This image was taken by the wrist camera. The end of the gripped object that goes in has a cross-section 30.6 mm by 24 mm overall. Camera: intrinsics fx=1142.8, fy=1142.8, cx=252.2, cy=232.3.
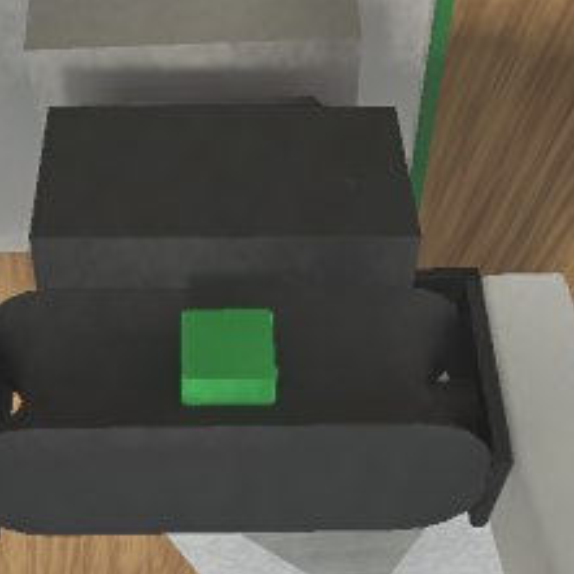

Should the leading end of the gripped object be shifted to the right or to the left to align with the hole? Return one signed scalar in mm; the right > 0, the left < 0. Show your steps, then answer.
Leading end at (220, 163), hole at (202, 153)
Gap along the axis ≈ 1.6 mm
Pushed straight in, it lands at (220, 152)
Its miss has a component of 18.6 px to the right
Scale that way ≈ 8.72 px/mm
Offset = 18.6 / 8.72 = 2.1 mm
=> -2.1

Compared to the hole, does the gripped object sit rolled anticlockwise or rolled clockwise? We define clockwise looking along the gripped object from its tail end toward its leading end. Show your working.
Across its leading end, its midline runs from (93, 163) to (347, 163)
Matched to the hole, that would run from (94, 168) to (347, 158)
So it's rolled about 3° clockwise
=> Clockwise

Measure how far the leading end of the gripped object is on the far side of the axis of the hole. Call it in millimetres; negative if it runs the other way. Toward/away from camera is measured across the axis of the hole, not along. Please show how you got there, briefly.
Leading end at (220, 163), hole at (202, 153)
Gap along the axis ≈ 1.6 mm
Pushed straight in, it lands at (220, 152)
Its miss has a component of 0.7 px nearer to the camera
Scale that way ≈ 5.65 px/mm
Offset = 0.7 / 5.65 = 0.1 mm
=> -0.1

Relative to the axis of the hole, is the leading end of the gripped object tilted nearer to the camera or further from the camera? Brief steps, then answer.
Leading end at (220, 163)
30 mm back along its center line: (225, 369)
If it were straight, that would be at (226, 398)
The difference has a component of 24.8 px nearer to the camera
At about 5.02 px/mm, that's 24.8 / 5.02 = 4.9 mm
Its tail end leans asin(4.9 / 30) = 9° that way, so its leading end points further from the camera
=> Further
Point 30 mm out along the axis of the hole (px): (204, 385)
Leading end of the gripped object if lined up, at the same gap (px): (202, 164)
